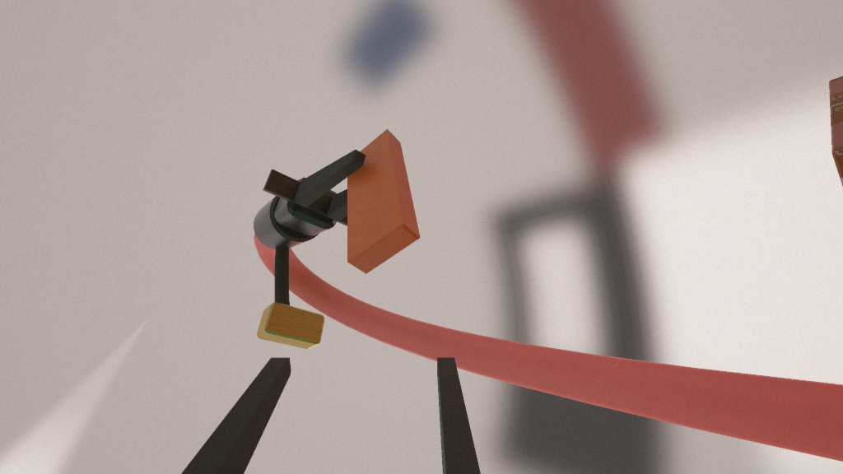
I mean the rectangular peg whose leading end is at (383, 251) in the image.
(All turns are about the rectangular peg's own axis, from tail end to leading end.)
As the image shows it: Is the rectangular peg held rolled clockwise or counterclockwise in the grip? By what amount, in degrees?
clockwise, 14.5°
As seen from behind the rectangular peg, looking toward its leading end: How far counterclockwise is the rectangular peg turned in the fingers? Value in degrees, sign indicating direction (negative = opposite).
14.5
